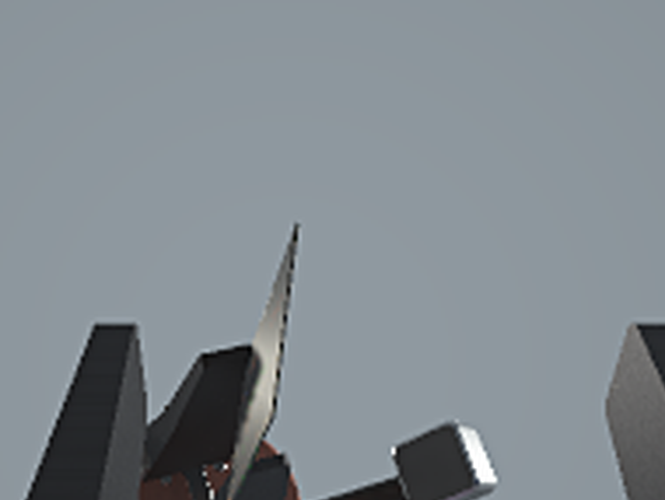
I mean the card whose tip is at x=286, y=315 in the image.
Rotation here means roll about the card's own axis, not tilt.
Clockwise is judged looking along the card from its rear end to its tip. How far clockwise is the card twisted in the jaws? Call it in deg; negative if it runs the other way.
-25
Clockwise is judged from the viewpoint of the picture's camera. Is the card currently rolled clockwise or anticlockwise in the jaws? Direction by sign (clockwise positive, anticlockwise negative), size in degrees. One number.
25
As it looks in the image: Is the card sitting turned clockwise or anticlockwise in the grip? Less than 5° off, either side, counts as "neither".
clockwise
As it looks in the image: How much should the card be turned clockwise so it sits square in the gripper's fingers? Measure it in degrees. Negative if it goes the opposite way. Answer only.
-25
